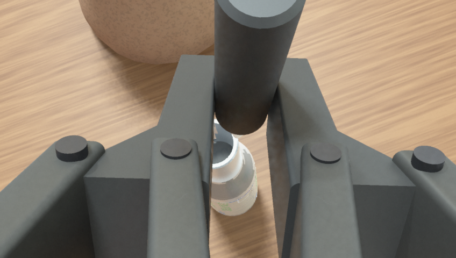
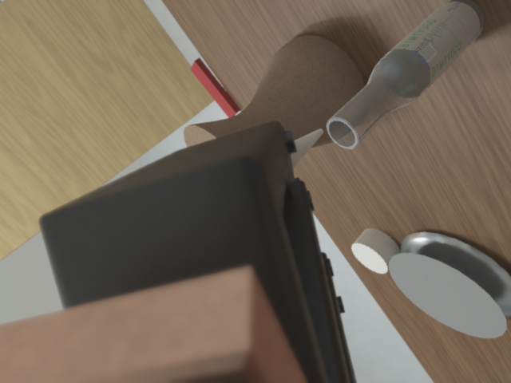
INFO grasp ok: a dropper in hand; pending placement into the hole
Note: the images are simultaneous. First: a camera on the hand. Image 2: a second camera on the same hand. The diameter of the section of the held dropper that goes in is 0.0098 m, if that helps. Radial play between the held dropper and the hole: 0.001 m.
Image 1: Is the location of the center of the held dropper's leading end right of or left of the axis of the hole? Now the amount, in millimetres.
Right, 7.2 mm

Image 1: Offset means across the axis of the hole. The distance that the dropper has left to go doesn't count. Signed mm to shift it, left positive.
7.2 mm

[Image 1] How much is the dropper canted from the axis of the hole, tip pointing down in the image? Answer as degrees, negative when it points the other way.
-0.2

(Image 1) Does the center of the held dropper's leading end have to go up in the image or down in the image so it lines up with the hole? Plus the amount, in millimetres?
Down, 0.1 mm

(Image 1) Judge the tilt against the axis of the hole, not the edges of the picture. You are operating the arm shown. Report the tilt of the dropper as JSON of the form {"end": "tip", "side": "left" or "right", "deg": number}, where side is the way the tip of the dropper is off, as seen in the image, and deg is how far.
{"end": "tip", "side": "left", "deg": 5.2}
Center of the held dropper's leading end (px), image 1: [237, 134]
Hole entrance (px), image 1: [212, 143]
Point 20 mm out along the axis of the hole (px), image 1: [204, 124]
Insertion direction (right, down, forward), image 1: [0.07, 0.26, 0.96]
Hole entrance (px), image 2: [341, 134]
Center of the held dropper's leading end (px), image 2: [321, 131]
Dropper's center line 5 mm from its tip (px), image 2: [312, 138]
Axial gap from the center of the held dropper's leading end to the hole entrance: 8.6 mm
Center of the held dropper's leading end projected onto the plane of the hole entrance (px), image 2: [336, 117]
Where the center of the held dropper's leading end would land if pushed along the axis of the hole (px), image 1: [238, 142]

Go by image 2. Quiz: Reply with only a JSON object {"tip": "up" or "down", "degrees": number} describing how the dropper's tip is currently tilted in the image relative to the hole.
{"tip": "down", "degrees": 4.0}
